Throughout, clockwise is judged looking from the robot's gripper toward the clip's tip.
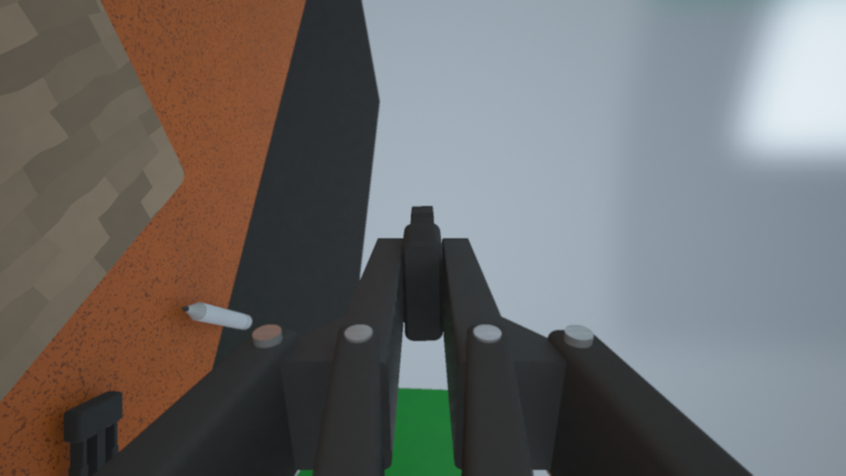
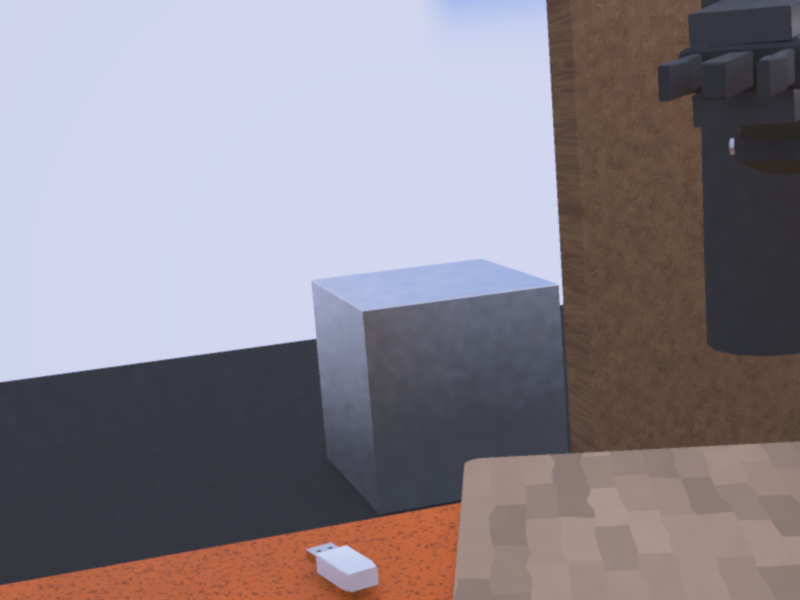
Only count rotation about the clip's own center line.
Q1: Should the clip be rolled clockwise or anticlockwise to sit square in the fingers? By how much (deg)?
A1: clockwise, 1°
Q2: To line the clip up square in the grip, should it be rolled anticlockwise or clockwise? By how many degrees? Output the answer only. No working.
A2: clockwise, 1°
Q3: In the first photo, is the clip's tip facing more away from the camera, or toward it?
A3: away
